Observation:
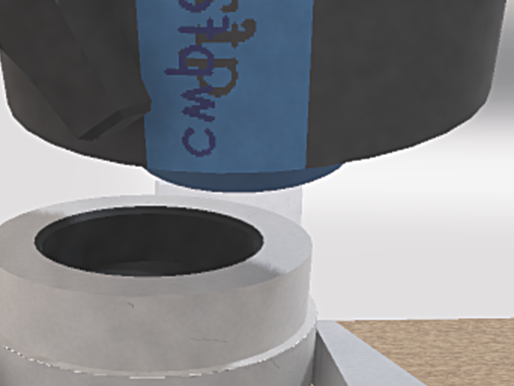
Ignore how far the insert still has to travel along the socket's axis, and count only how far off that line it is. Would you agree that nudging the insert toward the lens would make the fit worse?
Yes
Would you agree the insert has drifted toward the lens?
Yes
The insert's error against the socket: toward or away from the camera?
Toward
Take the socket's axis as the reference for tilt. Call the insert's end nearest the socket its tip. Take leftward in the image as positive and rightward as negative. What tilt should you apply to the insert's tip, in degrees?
3°
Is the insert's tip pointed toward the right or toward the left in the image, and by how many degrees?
Toward the right, 3°
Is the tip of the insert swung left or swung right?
It's swung right.
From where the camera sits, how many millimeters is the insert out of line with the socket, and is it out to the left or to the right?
13 mm, to the right
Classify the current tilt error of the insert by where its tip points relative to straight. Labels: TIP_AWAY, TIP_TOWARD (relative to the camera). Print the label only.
TIP_AWAY
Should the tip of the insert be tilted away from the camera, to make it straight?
No
